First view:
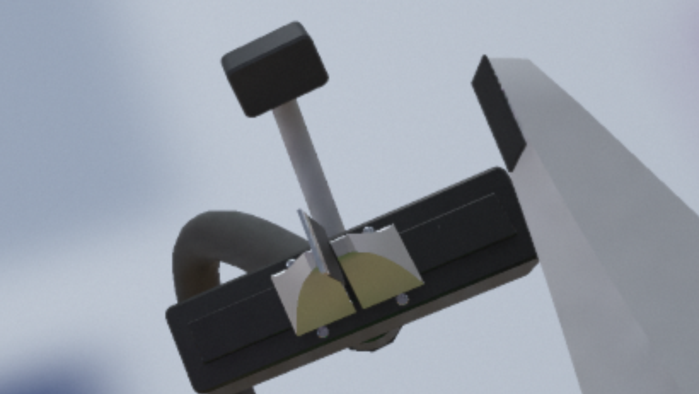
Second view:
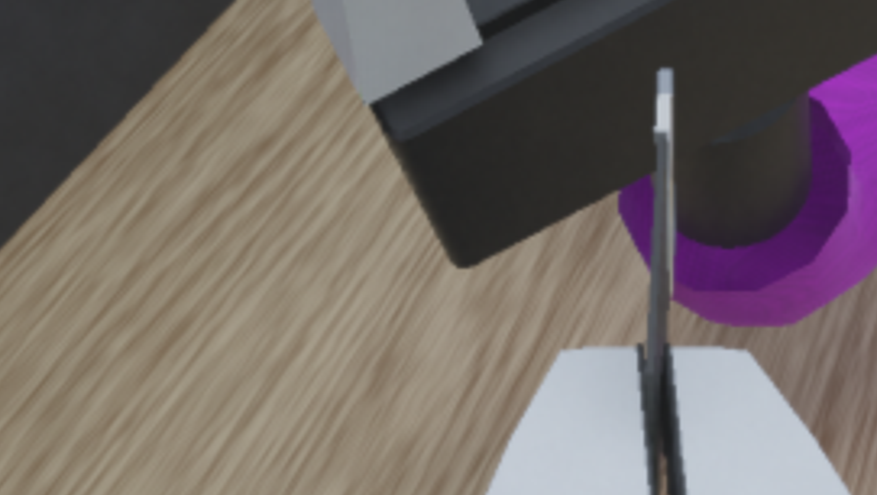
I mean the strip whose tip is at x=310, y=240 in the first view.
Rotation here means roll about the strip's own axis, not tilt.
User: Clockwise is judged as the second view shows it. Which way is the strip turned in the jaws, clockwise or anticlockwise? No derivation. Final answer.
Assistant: Anticlockwise

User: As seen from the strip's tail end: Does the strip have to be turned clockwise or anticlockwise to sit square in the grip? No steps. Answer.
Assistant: Clockwise

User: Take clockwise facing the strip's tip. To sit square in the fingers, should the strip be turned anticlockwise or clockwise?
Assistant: Anticlockwise
